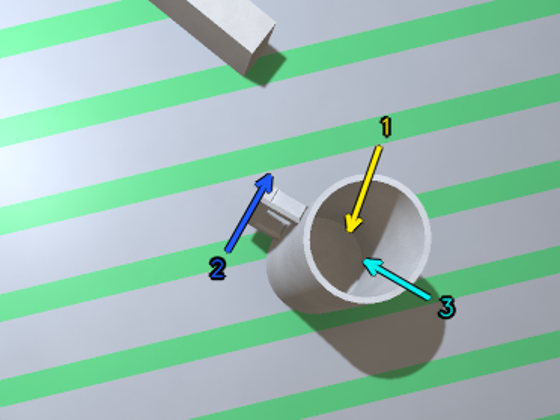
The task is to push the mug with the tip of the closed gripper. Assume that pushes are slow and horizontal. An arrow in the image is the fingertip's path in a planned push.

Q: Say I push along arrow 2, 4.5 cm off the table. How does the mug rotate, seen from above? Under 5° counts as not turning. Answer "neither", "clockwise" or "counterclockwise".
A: clockwise
